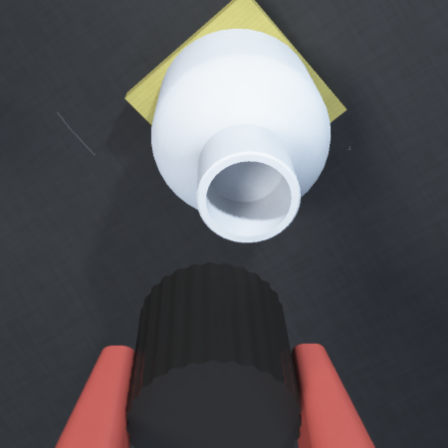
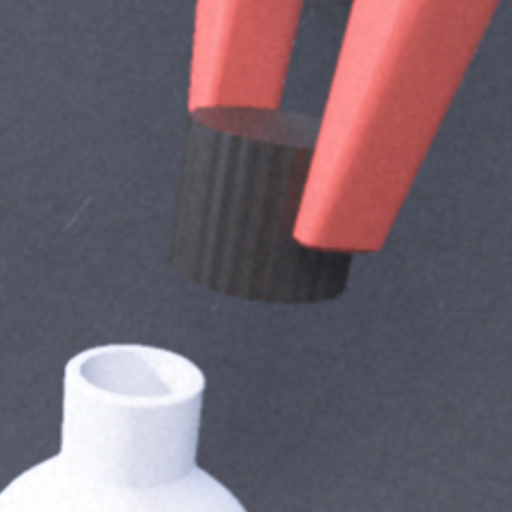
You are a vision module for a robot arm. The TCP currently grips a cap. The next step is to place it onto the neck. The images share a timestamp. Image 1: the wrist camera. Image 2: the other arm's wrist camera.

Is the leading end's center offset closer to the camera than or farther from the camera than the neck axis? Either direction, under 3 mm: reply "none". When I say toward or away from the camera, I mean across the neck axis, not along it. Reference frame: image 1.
farther
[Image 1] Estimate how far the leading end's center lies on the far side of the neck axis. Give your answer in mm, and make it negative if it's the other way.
+17.8
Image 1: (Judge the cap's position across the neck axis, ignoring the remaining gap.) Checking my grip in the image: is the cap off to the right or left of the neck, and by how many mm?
Left, 10.6 mm
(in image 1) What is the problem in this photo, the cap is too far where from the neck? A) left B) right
A
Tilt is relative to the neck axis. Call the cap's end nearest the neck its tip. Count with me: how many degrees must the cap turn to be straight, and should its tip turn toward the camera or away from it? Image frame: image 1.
3 degrees, away from the camera.
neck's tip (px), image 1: (248, 199)
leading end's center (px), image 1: (211, 320)
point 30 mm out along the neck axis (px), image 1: (258, 274)
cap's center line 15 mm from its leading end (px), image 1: (213, 375)
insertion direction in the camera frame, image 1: [-0.01, -0.33, 0.94]
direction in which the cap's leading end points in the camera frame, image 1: [-0.02, -0.38, 0.92]
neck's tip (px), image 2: (135, 372)
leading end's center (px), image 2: (257, 272)
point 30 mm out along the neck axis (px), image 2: (148, 220)
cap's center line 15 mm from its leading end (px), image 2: (271, 191)
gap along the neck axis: 22.2 mm
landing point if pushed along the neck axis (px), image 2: (242, 382)
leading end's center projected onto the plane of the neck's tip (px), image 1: (211, 260)
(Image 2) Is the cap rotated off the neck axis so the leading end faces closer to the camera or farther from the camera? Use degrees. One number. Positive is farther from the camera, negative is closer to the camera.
-2
